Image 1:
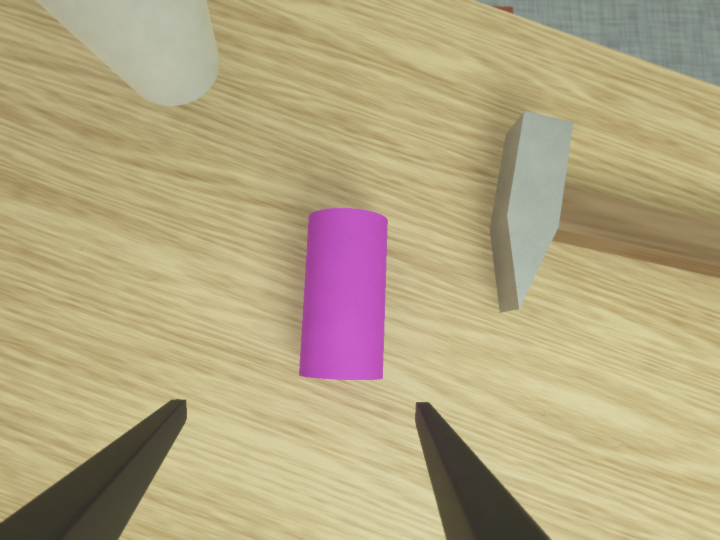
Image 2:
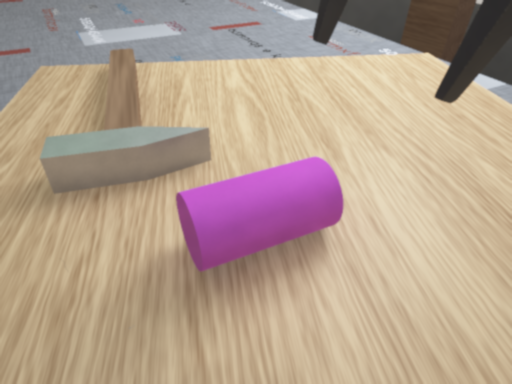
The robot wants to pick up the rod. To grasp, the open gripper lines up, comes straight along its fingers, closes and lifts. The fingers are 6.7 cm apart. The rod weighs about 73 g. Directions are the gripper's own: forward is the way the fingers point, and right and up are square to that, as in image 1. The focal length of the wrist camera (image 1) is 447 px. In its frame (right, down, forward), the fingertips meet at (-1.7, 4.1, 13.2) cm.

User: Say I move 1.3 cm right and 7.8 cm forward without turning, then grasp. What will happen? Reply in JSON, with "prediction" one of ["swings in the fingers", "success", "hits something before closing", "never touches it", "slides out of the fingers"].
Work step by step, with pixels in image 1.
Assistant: Open fingertips: (272, 327) and (416, 330)
Their height above the table: 1.5 cm
Way in: clear.
The fingers overlap it by 2.6 cm from their tips.
Width at the pads: 3.7 cm
Once gripped, the pads press on it head-on.
Weight: about 73 g
Center of mass: (344, 295)
The pads can hold that.
Answer: {"prediction": "success"}

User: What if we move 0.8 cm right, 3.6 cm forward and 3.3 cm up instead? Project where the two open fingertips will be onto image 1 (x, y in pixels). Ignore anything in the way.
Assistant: (241, 273) and (427, 277)

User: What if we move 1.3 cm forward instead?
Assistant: (200, 389) and (409, 392)

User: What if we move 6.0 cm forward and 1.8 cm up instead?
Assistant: (234, 299) and (394, 302)

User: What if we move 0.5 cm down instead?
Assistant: (187, 426) and (414, 428)

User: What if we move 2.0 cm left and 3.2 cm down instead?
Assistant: (123, 505) and (344, 505)

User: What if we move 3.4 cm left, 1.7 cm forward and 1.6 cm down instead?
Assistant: (101, 426) and (303, 428)

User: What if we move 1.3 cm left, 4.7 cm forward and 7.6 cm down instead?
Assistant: (201, 520) and (358, 520)

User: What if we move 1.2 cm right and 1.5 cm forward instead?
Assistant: (240, 386) and (444, 389)
